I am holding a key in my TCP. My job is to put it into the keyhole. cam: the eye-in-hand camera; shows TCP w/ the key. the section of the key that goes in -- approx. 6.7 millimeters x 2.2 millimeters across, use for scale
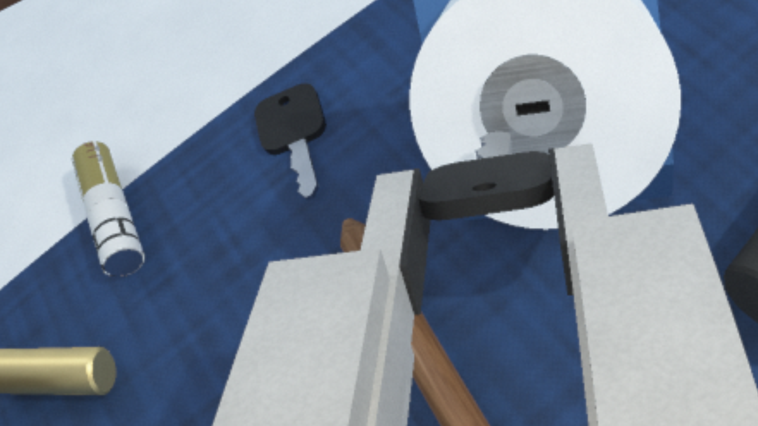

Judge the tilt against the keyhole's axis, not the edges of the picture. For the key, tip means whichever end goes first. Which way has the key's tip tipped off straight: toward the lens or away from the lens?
Away from the lens, by 7°.

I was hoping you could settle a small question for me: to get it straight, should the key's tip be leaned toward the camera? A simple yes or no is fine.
Yes

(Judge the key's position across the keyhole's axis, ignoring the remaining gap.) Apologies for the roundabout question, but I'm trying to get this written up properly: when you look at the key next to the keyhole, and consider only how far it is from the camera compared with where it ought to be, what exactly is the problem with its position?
It's too far from the camera

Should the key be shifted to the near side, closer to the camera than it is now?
Yes

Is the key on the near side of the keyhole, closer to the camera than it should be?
No

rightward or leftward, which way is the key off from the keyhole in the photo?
leftward

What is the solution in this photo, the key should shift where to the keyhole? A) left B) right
B
